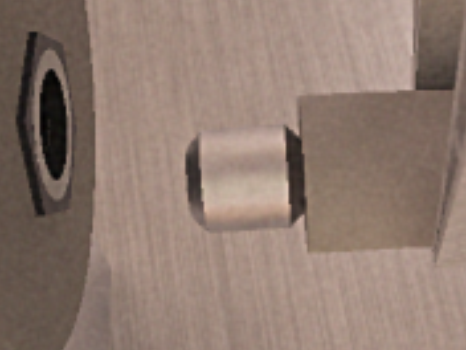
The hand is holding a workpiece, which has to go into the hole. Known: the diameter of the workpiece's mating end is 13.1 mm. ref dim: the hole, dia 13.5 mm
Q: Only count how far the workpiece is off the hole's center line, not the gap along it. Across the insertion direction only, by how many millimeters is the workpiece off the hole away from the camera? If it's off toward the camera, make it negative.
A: +6.6 mm
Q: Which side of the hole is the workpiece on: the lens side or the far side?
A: the far side
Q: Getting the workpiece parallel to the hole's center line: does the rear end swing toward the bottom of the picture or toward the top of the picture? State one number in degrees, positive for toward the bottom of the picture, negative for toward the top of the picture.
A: 2
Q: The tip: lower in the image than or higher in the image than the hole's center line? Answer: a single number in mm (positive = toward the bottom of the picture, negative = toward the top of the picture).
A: 8.2
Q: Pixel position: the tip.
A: (190,182)
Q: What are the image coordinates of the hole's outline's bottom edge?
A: (56,180)
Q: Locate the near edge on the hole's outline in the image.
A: (38,123)
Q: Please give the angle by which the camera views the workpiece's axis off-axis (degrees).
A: 84°
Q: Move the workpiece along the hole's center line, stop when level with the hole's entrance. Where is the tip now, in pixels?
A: (70,190)
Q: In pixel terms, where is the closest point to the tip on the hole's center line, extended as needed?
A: (182,115)
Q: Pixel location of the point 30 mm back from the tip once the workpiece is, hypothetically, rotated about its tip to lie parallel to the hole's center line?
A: (430,177)
